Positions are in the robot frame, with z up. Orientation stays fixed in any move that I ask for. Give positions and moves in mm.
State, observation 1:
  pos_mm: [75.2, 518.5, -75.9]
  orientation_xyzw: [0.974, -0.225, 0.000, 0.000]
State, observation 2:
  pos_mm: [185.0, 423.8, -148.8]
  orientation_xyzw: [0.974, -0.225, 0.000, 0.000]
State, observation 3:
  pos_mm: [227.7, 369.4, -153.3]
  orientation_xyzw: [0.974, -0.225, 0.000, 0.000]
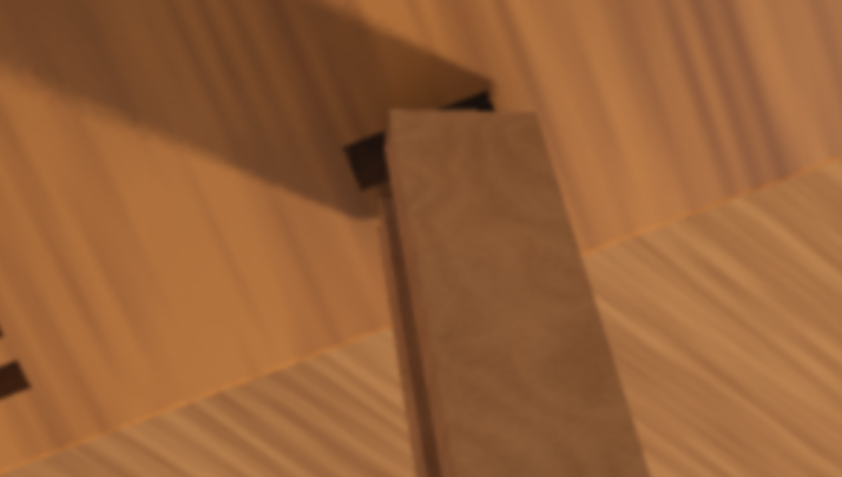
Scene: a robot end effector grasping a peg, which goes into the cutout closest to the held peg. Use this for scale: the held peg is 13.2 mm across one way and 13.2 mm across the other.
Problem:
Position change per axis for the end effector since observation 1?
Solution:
[152.5, -149.1, -77.4]
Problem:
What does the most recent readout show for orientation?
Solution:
[0.974, -0.225, 0.000, 0.000]
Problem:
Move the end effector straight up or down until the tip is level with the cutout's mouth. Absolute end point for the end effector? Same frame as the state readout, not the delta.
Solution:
[227.7, 369.4, -155.4]
